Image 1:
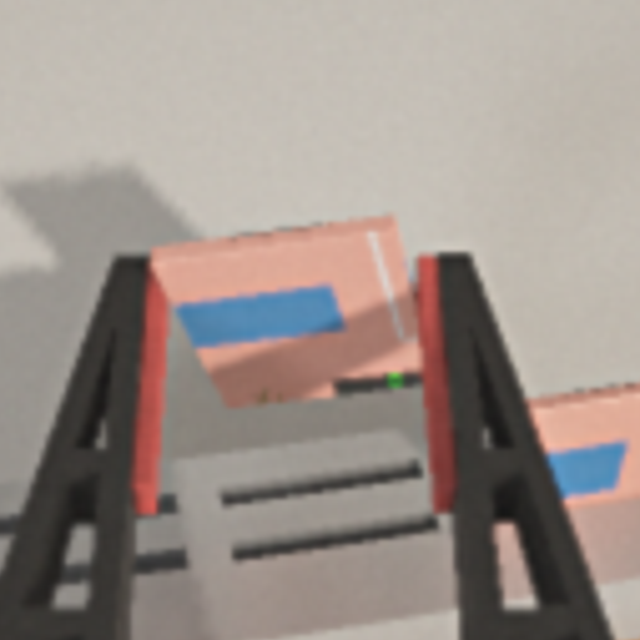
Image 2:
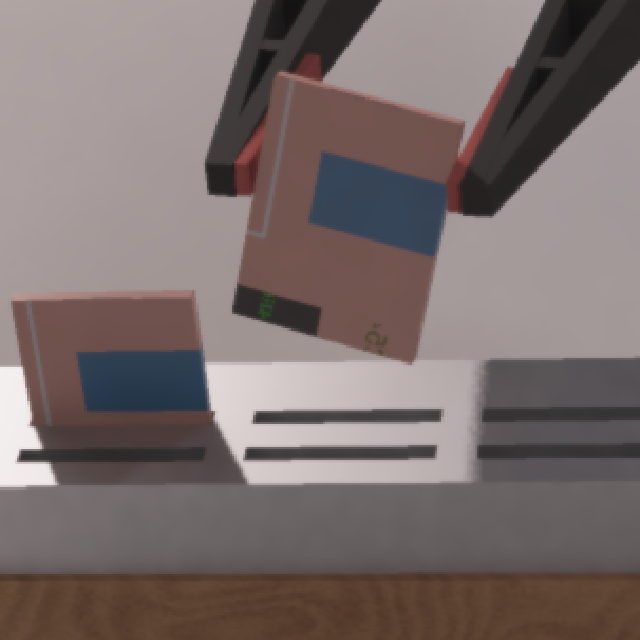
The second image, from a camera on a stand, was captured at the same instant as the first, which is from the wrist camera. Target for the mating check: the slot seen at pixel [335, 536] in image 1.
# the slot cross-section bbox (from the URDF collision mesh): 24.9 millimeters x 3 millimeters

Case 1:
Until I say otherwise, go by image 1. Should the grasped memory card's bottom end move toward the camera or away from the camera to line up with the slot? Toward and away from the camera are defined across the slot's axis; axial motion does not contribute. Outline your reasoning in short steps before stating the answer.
Image 1: bottom at [330, 389], slot at [335, 536]
Image 2: bottom at [323, 336], slot at [347, 416]
Let g be the gap along the axis, d the offset away from image 1's camera, and s the offset to the right in image 1
s ≈ -1.4 mm
In image 1 it looks 16.5 mm out along the axis: 0.59 g + 0.81 d + 0.01 s = 16.5
In image 2 it looks 10.2 mm out along the axis: 0.83 g - 0.51 d + 0.23 s = 10.2
Solving: g = 17.4 mm, d = 7.7 mm
Answer: toward

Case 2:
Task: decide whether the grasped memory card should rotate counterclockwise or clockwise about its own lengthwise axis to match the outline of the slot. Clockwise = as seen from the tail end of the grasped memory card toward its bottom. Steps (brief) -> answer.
Across its bottom, its midline runs from [227, 401] to [436, 376]
Matched to the slot, that would run from [229, 418] to [432, 359]
So it's rolled about 11° clockwise
Answer: counterclockwise

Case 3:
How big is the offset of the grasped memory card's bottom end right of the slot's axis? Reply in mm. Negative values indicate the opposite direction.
-1.4

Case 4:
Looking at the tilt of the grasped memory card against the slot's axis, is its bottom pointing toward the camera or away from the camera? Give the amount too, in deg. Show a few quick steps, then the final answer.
Bottom at [330, 389]
30 mm back along its center line: [275, 249]
If it were straight, that would be at [338, 189]
The difference has a component of 51.3 px toward the camera
At about 6.86 px/mm, that's 51.3 / 6.86 = 7.5 mm
Its tail end leans asin(7.5 / 30) = 14° that way, so its bottom points away from the camera
Answer: 14 degrees away
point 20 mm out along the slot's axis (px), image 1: [341, 427]
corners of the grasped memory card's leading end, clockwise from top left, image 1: [227, 393], [435, 368], [436, 384], [227, 409]
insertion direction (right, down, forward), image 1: [0.02, 0.70, 0.71]
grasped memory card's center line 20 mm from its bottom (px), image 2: [352, 188]
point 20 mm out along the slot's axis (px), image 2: [332, 286]
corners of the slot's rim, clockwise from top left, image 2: [255, 410], [443, 408], [441, 422], [251, 424]
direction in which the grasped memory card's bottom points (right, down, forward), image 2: [-0.17, 0.92, 0.34]
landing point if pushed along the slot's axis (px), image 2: [336, 451]
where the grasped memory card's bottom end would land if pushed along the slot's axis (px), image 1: [326, 484]

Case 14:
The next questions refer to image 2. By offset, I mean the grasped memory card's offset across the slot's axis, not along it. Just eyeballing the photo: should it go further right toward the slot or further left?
It should go further right.

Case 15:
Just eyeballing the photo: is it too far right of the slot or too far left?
It's too far left.
